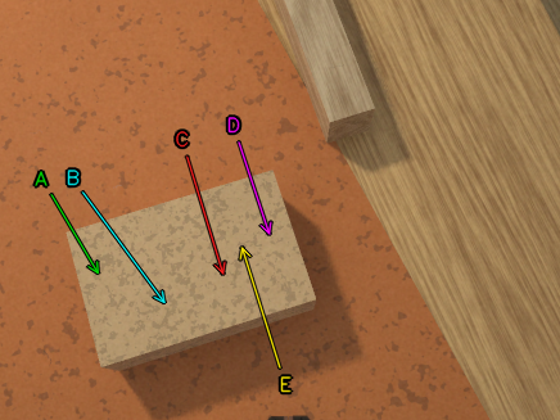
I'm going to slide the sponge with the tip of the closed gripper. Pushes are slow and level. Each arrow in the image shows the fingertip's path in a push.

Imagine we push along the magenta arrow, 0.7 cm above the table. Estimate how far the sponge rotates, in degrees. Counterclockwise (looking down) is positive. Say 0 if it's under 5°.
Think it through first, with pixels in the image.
The push goes from (238, 142) to (269, 233).
In the image, it goes mostly down.
The center of mass is at (194, 272).
The push's line passes right of the center of mass.
Pushing down, right of the center of mass, turns it clockwise.
Answer: -33
